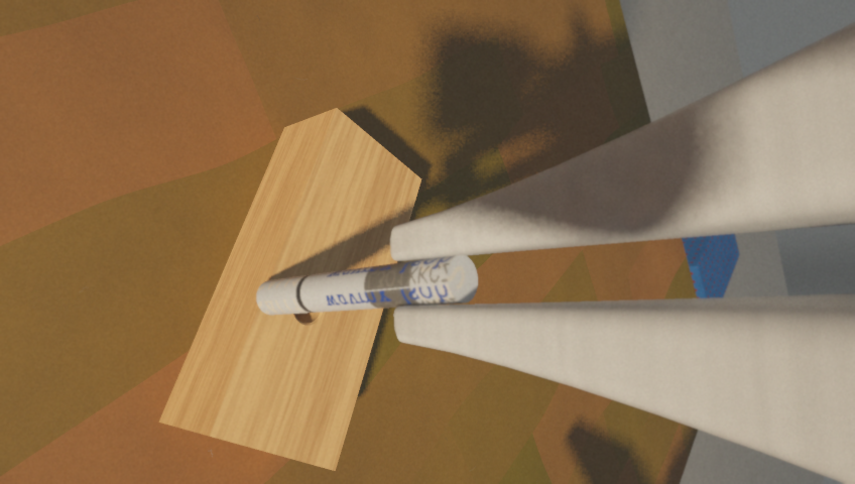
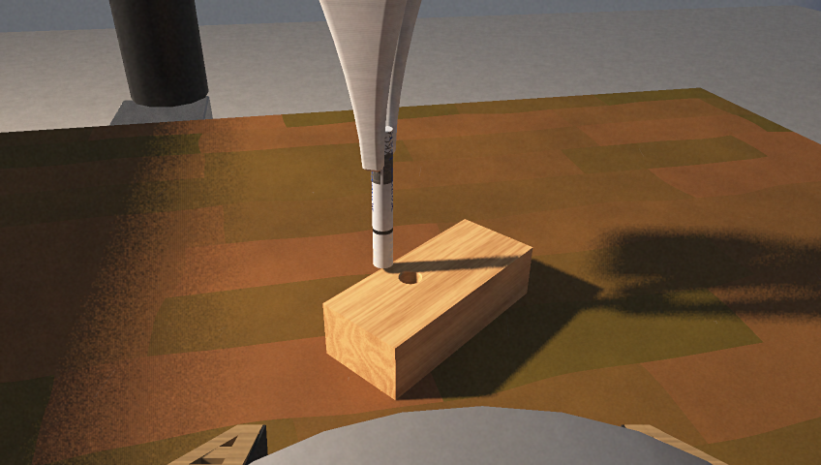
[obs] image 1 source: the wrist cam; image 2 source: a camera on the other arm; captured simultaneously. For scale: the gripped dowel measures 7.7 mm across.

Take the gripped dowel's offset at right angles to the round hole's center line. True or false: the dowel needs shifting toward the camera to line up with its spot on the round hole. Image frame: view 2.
True
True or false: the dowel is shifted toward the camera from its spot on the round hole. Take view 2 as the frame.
False
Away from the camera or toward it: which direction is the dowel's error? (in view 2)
Away from the camera.
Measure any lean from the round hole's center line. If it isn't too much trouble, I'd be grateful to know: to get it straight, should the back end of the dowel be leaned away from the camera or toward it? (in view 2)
Toward
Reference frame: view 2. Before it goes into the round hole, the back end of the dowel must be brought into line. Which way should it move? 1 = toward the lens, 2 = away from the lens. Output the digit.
1
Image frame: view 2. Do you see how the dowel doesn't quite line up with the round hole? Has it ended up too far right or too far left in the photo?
It's ended up too far left.
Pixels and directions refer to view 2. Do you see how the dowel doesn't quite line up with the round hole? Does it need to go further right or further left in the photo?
It needs to go further right.
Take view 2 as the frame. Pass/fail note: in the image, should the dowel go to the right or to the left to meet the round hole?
To the right
